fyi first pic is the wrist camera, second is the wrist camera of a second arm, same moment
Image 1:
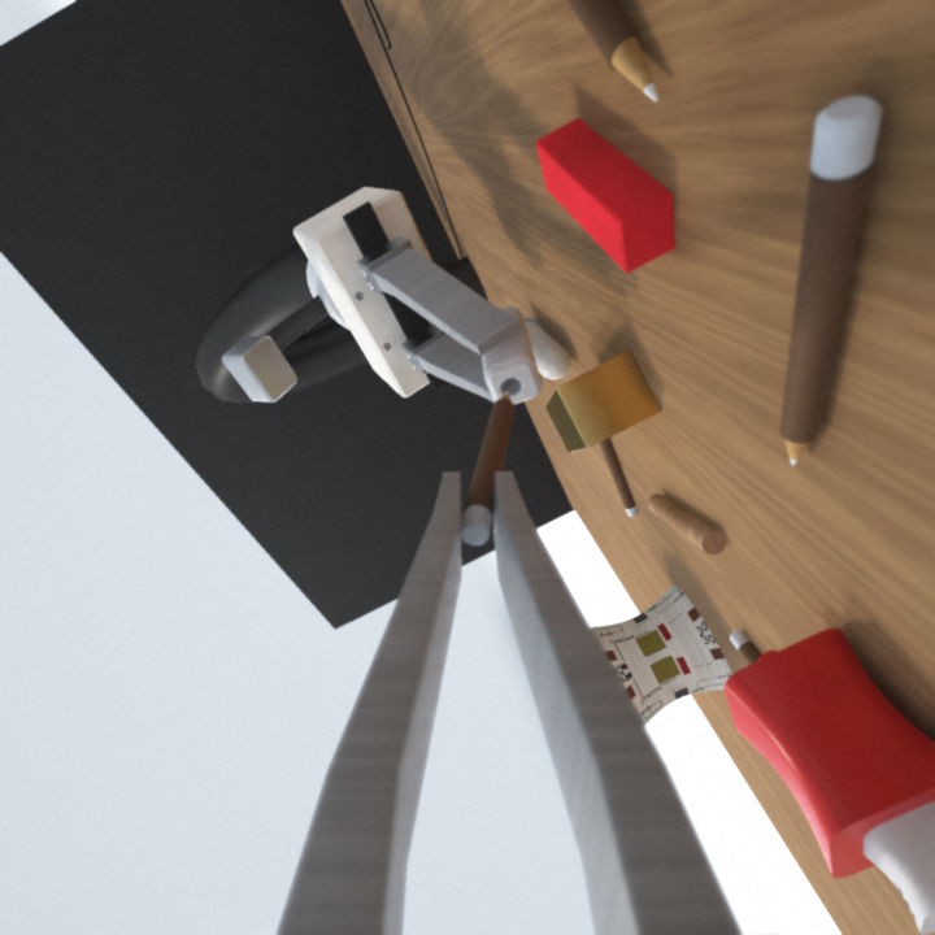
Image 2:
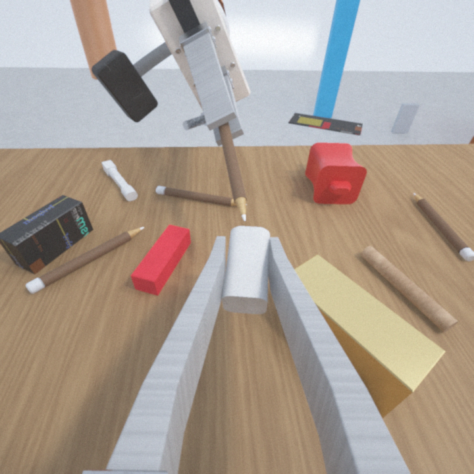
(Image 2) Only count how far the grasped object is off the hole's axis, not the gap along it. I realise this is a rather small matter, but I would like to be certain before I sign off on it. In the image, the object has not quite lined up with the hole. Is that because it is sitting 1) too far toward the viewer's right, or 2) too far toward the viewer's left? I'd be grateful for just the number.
2

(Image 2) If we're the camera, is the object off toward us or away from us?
toward us

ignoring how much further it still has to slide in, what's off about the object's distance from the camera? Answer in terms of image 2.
it's too close

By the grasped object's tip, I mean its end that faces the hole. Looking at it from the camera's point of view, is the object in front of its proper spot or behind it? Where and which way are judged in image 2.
front

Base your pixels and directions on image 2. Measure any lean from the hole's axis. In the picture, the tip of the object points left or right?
right

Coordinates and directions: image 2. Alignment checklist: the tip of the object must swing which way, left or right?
left

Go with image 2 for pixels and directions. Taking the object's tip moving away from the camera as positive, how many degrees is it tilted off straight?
7°

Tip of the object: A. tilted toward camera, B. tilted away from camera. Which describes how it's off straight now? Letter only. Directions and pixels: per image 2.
B
